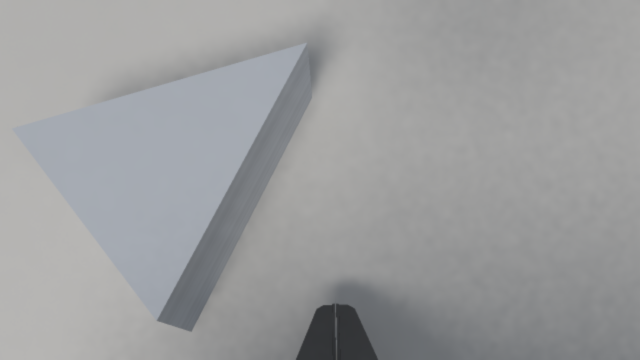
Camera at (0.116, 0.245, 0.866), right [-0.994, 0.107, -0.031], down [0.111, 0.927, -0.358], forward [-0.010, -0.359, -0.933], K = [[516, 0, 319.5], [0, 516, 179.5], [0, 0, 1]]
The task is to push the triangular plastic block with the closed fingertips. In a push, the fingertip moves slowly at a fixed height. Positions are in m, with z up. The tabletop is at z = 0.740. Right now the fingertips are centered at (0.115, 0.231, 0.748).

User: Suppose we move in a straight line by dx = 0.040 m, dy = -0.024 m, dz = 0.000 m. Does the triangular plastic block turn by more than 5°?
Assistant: Yes

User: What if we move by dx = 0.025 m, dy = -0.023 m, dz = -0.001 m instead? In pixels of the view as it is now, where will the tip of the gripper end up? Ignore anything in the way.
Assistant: (220, 225)

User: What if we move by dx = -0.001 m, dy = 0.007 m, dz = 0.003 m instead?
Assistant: (345, 343)

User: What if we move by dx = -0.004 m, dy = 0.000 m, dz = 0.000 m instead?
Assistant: (355, 308)
